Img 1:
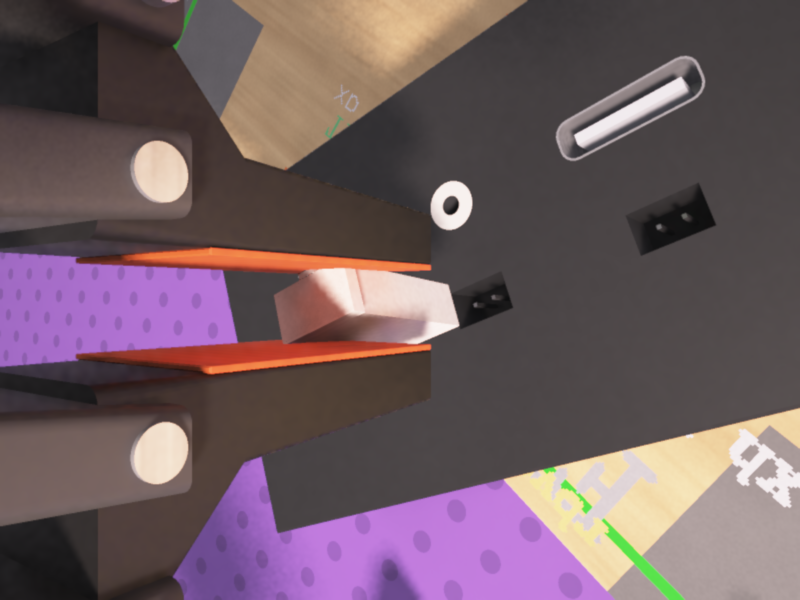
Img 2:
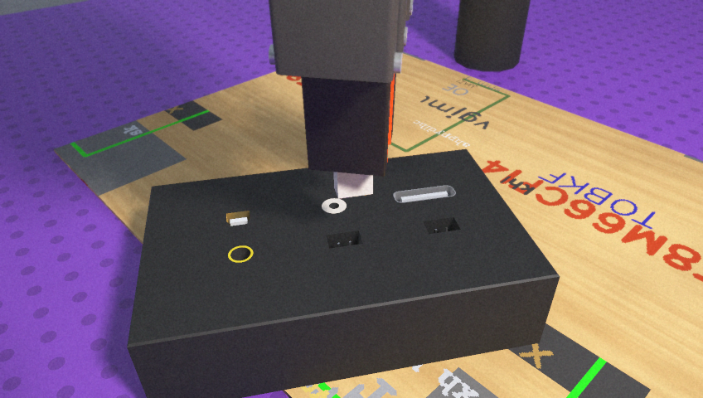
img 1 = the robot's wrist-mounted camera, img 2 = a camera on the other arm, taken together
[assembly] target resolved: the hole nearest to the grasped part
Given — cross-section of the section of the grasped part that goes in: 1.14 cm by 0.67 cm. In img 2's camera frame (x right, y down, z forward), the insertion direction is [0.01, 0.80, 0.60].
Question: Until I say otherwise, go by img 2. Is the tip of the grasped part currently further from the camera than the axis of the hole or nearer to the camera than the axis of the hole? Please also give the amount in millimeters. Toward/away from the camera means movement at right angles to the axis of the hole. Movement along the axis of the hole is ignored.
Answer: Nearer, 4 mm

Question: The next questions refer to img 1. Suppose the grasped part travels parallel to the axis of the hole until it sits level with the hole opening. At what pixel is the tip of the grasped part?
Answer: (498, 321)

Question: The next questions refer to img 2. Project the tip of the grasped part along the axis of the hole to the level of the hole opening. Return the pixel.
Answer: (353, 247)

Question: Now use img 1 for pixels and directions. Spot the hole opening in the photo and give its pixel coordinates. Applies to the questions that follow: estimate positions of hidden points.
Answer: (480, 300)

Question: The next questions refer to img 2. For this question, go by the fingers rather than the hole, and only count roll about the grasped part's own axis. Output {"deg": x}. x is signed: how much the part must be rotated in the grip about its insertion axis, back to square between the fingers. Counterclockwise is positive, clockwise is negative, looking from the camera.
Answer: {"deg": -22}

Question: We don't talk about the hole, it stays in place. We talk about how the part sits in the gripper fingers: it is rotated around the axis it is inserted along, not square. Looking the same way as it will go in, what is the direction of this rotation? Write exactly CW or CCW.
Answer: CCW

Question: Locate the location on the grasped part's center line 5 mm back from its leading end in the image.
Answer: (353, 178)

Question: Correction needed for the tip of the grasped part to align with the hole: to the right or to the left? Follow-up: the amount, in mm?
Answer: Left, 3 mm

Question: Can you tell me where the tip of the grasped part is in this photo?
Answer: (353, 191)

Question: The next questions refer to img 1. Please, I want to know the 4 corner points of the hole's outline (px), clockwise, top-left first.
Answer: (449, 294), (501, 270), (513, 307), (460, 329)

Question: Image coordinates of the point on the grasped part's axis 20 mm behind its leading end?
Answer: (338, 306)

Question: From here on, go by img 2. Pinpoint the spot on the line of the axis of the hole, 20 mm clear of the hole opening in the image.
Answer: (343, 194)

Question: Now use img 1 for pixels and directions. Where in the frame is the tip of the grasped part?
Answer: (425, 318)

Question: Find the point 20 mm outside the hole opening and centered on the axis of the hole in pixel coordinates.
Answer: (420, 295)

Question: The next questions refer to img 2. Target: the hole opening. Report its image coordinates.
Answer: (344, 239)

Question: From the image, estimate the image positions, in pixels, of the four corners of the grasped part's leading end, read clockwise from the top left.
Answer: (334, 188), (368, 184), (373, 194), (338, 199)

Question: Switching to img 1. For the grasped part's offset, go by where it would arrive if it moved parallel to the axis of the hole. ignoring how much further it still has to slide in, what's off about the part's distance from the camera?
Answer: it's too close

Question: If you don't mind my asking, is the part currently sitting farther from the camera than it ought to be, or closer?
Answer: closer
